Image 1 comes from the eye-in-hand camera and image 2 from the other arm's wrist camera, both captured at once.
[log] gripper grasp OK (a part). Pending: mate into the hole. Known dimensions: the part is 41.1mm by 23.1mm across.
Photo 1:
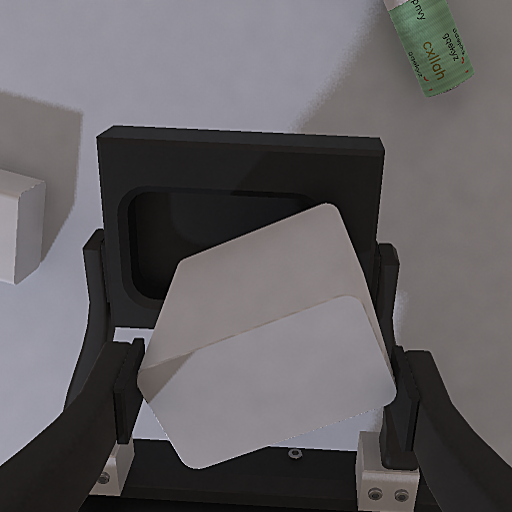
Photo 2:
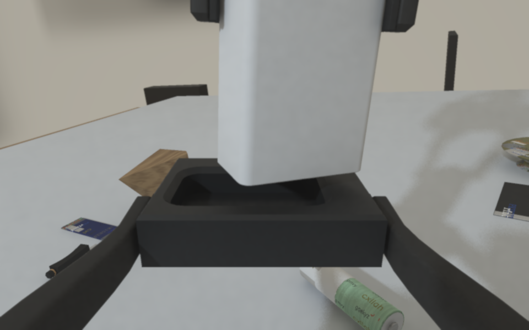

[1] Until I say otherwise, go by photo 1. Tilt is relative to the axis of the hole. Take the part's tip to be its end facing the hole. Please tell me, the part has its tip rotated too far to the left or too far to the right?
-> Too far to the left.
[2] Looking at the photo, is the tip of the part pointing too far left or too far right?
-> It's pointing too far left.
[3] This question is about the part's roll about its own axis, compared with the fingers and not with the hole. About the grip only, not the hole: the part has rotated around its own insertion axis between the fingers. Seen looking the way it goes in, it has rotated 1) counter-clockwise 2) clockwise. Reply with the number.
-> 1
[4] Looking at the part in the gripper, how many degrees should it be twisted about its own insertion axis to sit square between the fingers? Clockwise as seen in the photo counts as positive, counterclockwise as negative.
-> 25°
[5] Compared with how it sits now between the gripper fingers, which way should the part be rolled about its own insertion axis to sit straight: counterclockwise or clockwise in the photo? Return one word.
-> clockwise
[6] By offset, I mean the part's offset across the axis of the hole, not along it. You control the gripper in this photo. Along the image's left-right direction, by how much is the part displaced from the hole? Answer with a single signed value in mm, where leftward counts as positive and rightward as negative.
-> -13 mm
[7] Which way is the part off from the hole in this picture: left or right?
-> right
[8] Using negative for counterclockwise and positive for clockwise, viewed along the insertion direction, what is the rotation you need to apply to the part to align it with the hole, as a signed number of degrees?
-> +25°
